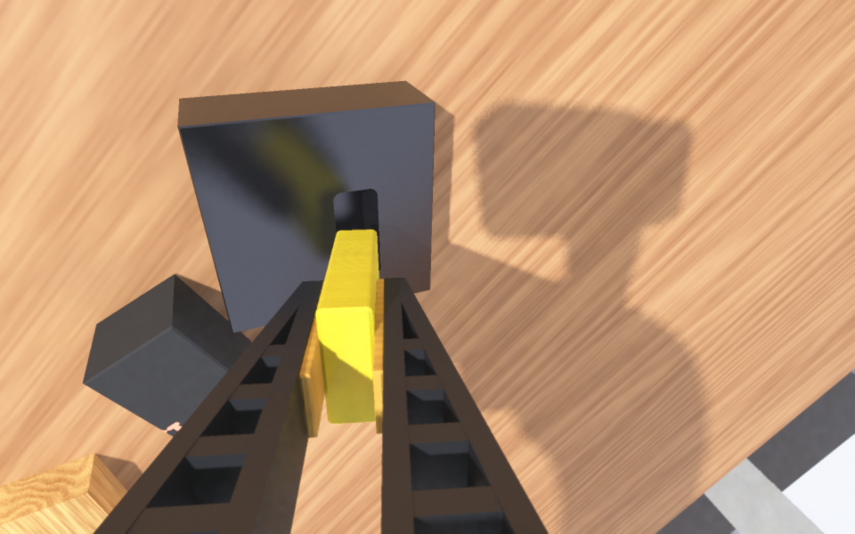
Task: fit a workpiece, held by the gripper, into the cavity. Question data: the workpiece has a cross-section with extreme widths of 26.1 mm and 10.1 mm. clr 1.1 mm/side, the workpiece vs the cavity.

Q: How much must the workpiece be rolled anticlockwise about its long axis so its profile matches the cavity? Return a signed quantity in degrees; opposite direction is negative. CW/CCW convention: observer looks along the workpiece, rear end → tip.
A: 1
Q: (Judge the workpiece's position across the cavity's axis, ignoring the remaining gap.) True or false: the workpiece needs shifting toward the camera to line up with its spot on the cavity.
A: True
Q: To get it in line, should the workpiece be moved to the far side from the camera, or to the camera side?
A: To the camera side, 2.0 mm.
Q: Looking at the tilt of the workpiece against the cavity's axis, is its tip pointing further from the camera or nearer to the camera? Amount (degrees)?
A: 15° further
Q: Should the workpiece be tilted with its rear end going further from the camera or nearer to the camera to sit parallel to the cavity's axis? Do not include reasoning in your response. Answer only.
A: Further
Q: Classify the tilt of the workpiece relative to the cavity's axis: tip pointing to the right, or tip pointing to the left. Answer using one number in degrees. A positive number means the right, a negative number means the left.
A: 13
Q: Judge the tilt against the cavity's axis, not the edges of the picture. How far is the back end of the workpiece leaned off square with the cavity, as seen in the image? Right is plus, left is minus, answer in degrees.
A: -13°
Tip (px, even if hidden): [359, 276]
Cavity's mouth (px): [358, 236]
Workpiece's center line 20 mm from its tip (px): [355, 314]
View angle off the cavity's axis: 33°
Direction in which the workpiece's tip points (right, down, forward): [-0.07, -0.41, 0.91]
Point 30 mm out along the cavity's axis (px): [391, 297]
